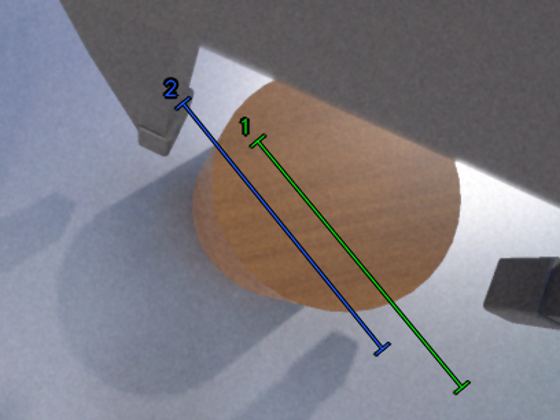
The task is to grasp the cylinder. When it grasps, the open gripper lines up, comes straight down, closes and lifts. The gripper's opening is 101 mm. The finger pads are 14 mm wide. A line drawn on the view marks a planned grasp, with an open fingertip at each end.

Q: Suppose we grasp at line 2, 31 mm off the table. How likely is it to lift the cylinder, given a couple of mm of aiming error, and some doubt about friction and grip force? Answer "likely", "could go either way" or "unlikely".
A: likely
